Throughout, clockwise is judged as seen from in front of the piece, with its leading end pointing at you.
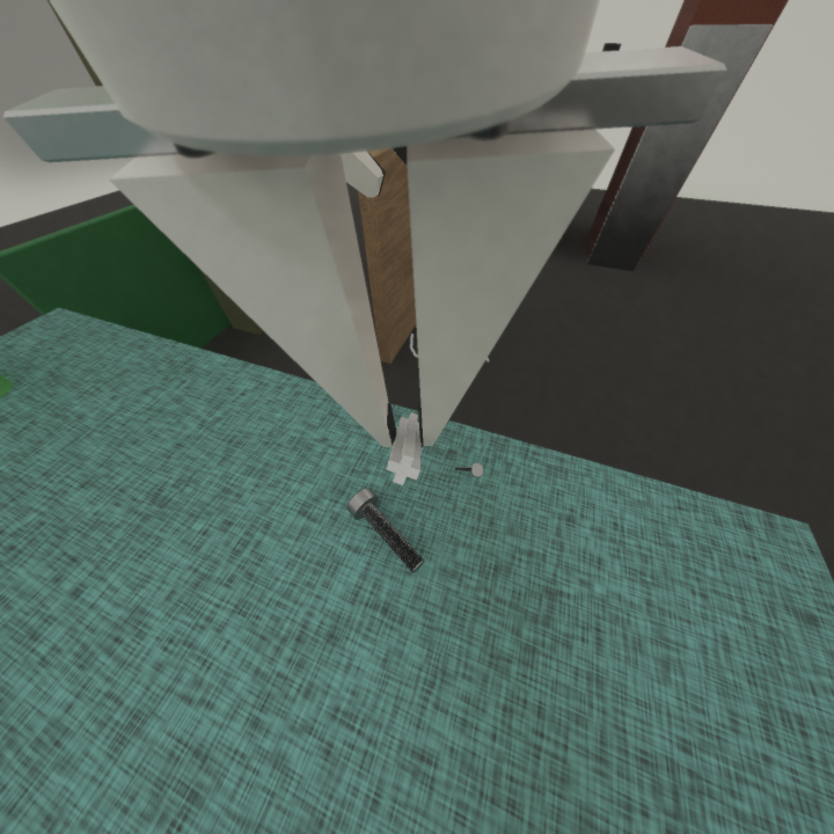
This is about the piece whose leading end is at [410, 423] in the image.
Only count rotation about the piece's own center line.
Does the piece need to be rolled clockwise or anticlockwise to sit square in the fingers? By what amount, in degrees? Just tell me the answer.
clockwise, 22°
